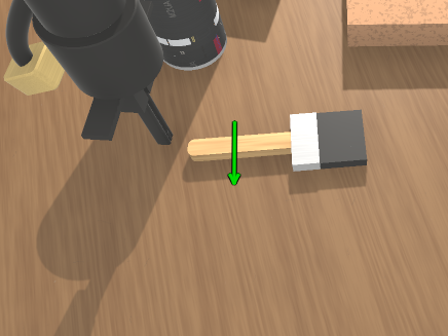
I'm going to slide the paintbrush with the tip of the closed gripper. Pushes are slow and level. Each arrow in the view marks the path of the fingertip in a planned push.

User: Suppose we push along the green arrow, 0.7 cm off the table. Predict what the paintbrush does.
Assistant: It slides, and turns counterclockwise by about 30° (seen from above).

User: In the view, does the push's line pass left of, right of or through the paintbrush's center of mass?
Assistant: Left of it

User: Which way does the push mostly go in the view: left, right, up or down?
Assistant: down
